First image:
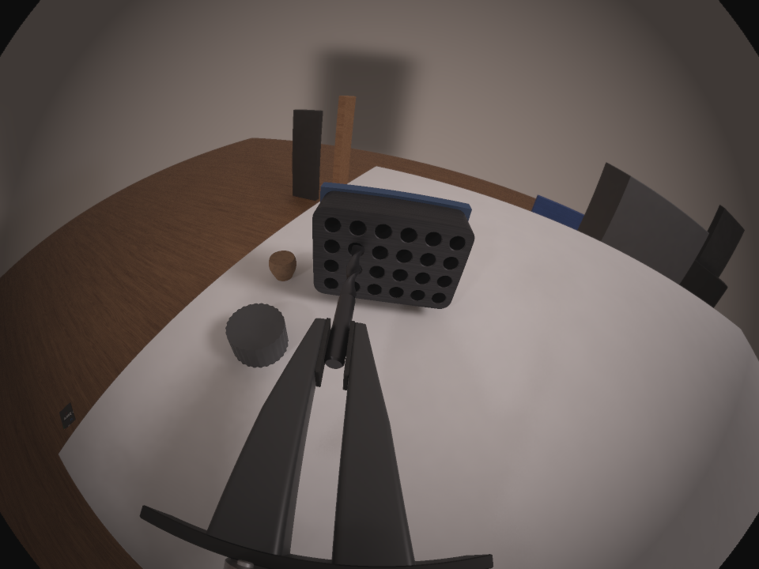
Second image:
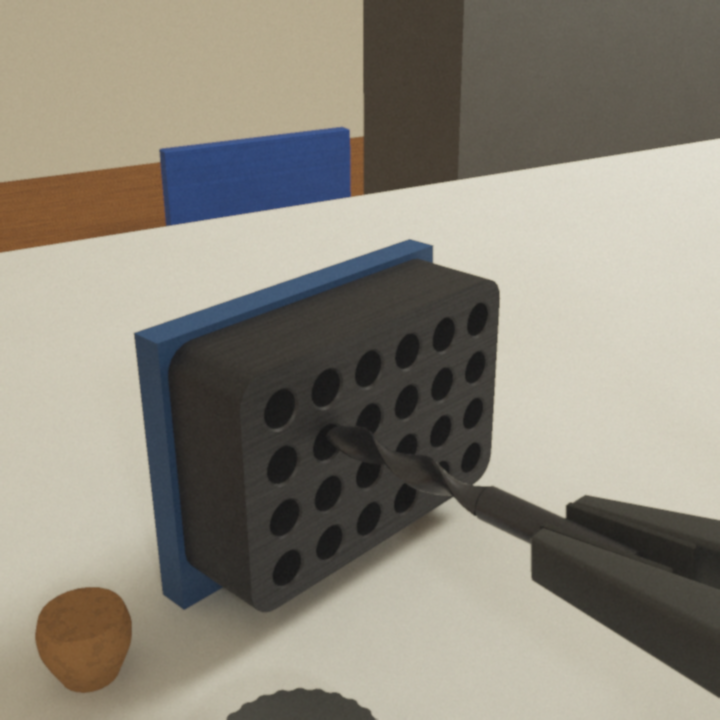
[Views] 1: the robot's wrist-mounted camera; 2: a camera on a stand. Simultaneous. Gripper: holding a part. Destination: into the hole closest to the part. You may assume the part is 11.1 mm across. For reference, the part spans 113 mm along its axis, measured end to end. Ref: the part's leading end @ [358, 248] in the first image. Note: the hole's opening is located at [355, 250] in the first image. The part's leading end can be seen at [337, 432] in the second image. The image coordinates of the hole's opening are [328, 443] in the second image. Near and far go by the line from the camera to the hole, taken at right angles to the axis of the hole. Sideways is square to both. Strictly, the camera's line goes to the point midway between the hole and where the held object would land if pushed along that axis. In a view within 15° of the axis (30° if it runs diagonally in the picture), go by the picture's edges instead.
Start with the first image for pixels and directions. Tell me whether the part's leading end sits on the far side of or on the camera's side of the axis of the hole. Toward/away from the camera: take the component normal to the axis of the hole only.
camera's side
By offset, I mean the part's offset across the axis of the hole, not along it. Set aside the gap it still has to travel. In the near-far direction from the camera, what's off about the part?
It's too near the camera.
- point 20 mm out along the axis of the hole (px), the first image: [352, 263]
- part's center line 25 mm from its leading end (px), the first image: [354, 265]
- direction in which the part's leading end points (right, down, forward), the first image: [0.06, -0.64, 0.77]
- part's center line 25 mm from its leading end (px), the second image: [392, 458]
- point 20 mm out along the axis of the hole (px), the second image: [371, 463]
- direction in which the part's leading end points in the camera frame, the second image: [-0.72, -0.28, 0.63]
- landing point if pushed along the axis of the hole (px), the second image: [333, 431]
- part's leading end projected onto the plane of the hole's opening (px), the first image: [359, 246]
